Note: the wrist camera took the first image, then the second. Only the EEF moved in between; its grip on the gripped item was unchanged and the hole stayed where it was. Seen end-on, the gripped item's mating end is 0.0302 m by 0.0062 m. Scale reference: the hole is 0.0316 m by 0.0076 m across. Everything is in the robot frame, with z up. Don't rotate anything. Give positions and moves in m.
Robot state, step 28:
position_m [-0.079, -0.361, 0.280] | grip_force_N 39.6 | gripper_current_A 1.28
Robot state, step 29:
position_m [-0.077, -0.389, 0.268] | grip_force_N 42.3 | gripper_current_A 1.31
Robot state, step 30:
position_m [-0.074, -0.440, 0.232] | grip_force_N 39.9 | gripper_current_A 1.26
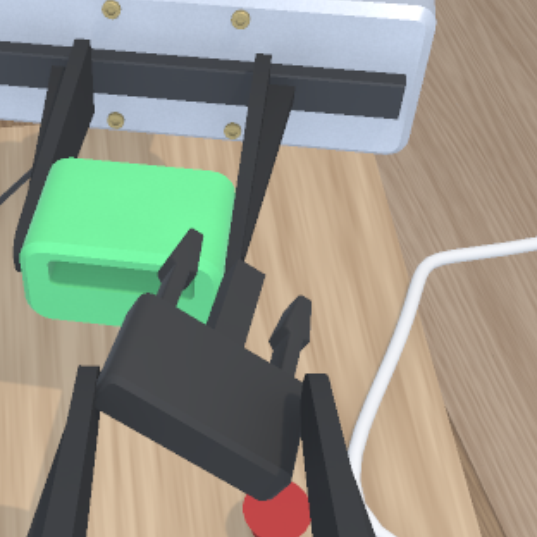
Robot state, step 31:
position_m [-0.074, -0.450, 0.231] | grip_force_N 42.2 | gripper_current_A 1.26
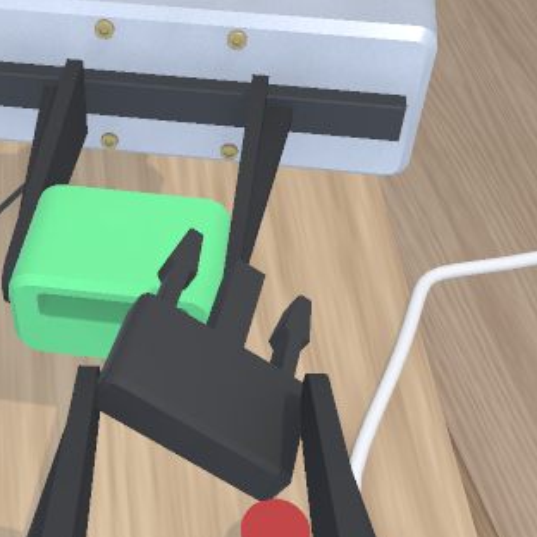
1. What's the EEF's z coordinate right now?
0.231

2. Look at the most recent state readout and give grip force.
42.2 N
